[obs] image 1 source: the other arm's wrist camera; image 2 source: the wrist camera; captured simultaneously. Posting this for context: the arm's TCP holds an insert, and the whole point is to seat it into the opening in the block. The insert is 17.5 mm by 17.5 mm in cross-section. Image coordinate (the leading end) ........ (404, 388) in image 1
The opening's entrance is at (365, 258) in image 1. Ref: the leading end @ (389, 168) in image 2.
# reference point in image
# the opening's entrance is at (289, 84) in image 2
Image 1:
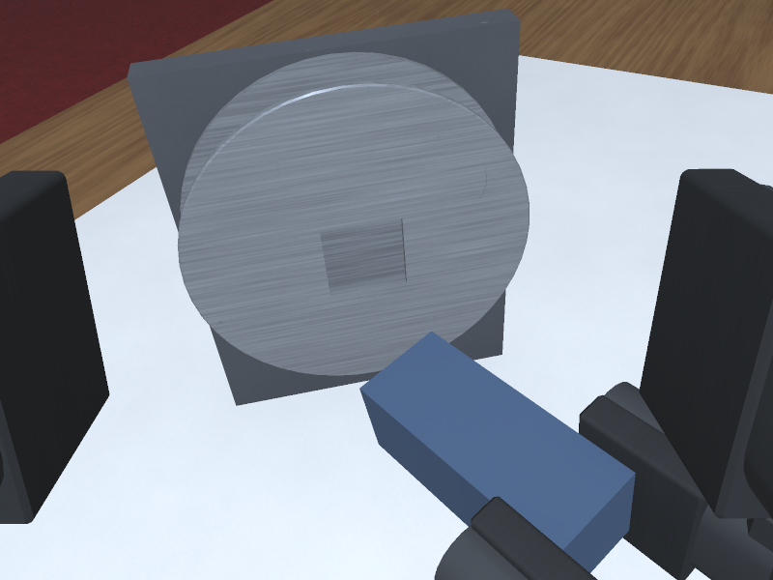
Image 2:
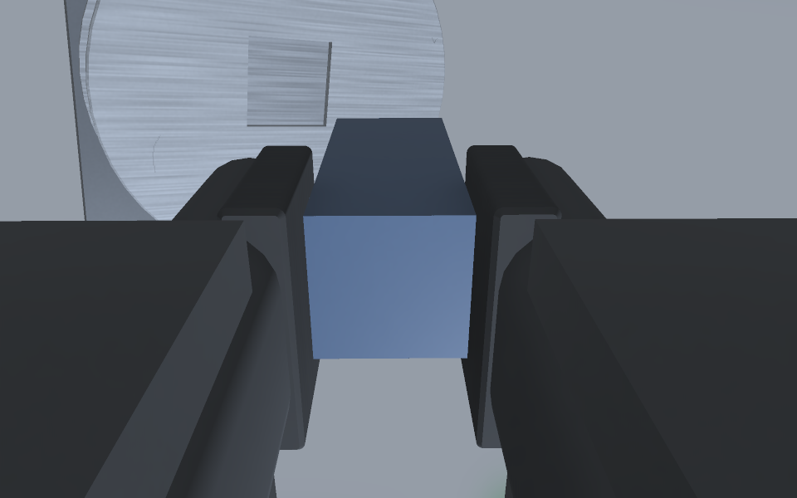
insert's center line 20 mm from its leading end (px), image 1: (482, 451)
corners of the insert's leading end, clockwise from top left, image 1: (359, 388), (431, 331), (443, 389), (378, 444)
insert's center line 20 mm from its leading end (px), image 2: (389, 211)
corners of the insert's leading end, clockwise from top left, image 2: (336, 118), (441, 117), (438, 215), (341, 215)
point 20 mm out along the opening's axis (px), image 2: (324, 101)
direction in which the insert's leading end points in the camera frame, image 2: [-0.01, -0.43, 0.90]
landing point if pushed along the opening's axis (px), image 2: (289, 109)
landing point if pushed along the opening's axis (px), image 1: (362, 240)
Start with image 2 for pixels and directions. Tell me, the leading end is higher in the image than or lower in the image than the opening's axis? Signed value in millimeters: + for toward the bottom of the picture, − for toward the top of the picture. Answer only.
5.2
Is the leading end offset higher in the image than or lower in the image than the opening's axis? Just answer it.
lower
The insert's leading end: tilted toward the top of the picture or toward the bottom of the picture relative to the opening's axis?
up
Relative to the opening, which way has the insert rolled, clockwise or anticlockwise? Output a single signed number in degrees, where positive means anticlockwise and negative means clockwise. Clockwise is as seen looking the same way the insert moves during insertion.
7.2
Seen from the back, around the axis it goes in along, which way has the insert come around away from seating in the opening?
Counterclockwise
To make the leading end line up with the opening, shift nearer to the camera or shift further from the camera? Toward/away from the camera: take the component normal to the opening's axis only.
nearer
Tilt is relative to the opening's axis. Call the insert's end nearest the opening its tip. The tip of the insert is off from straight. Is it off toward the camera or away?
away
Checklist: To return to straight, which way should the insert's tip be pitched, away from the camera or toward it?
The tip should be pitched 26.0° toward the camera.
